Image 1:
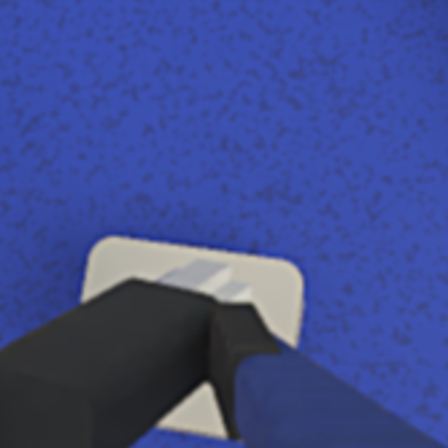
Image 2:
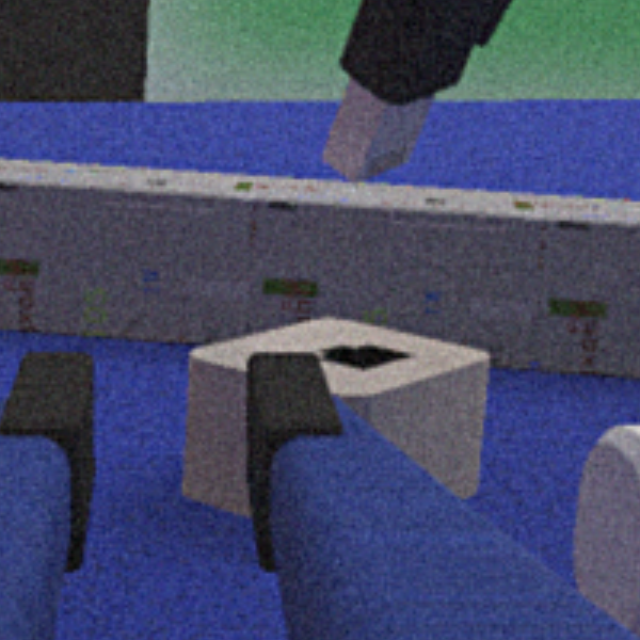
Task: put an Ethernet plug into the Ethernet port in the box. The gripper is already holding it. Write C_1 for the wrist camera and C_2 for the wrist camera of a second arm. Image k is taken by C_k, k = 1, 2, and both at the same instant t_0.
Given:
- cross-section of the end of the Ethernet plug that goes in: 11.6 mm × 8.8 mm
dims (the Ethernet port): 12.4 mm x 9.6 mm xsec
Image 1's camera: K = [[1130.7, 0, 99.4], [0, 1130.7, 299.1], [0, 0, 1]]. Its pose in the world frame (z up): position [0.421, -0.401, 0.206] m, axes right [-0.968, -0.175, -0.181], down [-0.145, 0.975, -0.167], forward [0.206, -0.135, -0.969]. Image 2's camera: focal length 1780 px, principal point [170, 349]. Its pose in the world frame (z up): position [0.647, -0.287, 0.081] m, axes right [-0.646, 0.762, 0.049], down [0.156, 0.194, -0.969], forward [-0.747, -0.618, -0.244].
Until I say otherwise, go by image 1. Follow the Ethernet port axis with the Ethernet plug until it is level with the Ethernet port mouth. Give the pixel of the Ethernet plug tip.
[225, 324]
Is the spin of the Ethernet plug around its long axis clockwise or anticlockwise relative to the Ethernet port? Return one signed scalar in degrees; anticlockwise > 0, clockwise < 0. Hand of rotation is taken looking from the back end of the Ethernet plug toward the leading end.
-3
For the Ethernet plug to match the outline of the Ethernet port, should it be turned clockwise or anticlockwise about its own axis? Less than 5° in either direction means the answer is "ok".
ok
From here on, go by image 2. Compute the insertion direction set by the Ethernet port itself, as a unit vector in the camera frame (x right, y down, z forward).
[-0.05, 0.97, 0.24]
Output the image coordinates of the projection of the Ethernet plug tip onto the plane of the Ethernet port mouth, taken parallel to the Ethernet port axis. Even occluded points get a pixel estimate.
[351, 342]
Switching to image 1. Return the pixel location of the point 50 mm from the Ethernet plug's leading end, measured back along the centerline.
[35, 419]
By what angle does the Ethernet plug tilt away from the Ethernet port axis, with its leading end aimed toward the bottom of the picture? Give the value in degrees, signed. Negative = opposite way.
-23
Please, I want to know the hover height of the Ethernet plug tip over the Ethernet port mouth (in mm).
26.3 mm
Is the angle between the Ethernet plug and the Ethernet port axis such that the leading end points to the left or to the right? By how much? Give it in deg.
right, 18°
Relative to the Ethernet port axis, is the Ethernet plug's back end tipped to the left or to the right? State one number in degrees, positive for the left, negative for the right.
18
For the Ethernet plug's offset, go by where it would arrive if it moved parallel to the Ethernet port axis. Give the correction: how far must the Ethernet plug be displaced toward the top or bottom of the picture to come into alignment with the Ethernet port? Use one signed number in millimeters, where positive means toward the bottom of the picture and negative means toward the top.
+5.2 mm
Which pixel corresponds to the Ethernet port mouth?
[187, 356]
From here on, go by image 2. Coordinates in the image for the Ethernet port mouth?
[366, 357]
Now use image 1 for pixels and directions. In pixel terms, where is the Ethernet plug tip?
[211, 297]
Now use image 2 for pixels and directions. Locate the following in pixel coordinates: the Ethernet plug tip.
[364, 161]
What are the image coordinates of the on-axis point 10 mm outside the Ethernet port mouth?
[371, 287]
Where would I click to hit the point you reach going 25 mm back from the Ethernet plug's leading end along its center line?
[423, 11]
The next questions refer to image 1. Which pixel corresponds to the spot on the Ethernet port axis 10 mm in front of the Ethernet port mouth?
[181, 349]
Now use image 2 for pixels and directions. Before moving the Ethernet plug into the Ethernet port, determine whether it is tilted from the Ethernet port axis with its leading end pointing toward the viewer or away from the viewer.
away
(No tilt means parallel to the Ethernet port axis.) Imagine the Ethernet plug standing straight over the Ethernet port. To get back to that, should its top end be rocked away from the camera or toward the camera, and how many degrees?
Away from the camera, 27 degrees.
